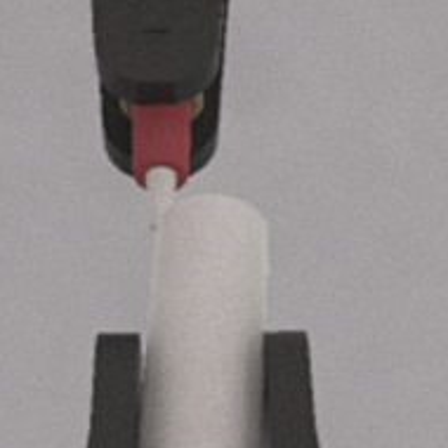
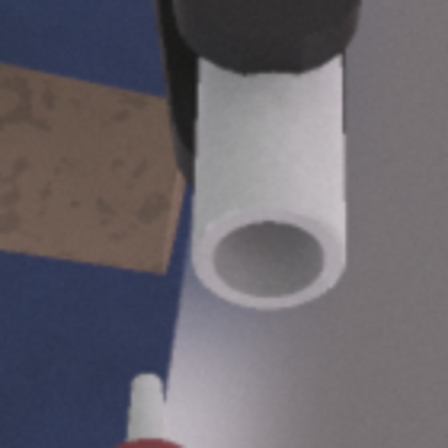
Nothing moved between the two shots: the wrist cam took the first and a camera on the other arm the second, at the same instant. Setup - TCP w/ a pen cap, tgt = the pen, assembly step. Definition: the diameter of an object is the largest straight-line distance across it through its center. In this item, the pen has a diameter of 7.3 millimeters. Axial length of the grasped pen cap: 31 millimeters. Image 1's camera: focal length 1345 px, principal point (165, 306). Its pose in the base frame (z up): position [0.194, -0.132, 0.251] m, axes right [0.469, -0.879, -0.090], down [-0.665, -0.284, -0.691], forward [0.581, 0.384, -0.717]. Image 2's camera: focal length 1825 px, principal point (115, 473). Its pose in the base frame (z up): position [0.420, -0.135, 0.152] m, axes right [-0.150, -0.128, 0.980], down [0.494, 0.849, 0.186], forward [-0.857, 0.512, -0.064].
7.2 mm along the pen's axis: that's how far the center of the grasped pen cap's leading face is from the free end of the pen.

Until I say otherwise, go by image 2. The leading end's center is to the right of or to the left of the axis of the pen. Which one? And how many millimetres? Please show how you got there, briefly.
Leading end at (268, 260), pen at (146, 382)
Gap along the axis ≈ 7.2 mm
Pushed straight on, it lands at (273, 334)
Its miss has a component of 129.2 px to the right
Scale that way ≈ 12.89 px/mm
Offset = 129.2 / 12.89 = 10.0 mm
=> right, 10.0 mm
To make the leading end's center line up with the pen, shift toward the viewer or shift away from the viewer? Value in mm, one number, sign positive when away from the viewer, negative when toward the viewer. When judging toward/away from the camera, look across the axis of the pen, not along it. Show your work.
Image 2: leading end at (268, 260), pen at (146, 382)
Image 1: leading end at (212, 228), pen at (160, 227)
Let g be the gap along the axis, d the offset away from image 2's camera, and s the offset to the right in image 2
s ≈ 10.0 mm
In image 2 it looks 9.3 mm out along the axis: 0.81 g - 0.58 d + 0.02 s = 9.3
In image 1 it looks 5.6 mm across the axis (right is positive): -1.0 d + 0.02 s = 5.6
Solving: g = 7.4 mm, d = -5.4 mm
=> 5.4
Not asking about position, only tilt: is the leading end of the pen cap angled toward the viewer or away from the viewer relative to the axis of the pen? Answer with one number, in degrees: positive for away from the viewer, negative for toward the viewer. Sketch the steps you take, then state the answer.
Leading end at (268, 260)
20 mm back along its center line: (270, 85)
If it were straight, that would be at (255, 75)
The difference has a component of 10.3 px away from the viewer
At about 8.48 px/mm, that's 10.3 / 8.48 = 1.2 mm
Its tail end leans asin(1.2 / 20) = 3° that way, so its leading end points toward the viewer
=> -3
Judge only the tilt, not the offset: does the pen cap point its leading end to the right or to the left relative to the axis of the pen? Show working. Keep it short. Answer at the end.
Leading end at (268, 260)
20 mm back along its center line: (270, 85)
If it were straight, that would be at (255, 75)
The difference has a component of 14.7 px to the right
At about 11.86 px/mm, that's 14.7 / 11.86 = 1.2 mm
Its tail end leans asin(1.2 / 20) = 3° that way, so its leading end points to the left
=> left
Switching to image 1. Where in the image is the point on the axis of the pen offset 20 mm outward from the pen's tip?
(159, 376)
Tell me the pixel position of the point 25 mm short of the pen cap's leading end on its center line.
(201, 427)
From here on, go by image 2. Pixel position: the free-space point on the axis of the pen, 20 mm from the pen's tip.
(142, 190)
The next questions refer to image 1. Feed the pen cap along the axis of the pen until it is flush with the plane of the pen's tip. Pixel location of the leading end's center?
(211, 176)
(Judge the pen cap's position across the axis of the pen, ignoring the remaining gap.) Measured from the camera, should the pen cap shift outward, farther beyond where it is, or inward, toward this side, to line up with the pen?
Outward
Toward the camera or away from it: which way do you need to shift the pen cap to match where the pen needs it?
Away
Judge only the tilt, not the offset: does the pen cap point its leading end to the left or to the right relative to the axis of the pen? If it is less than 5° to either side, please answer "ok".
ok
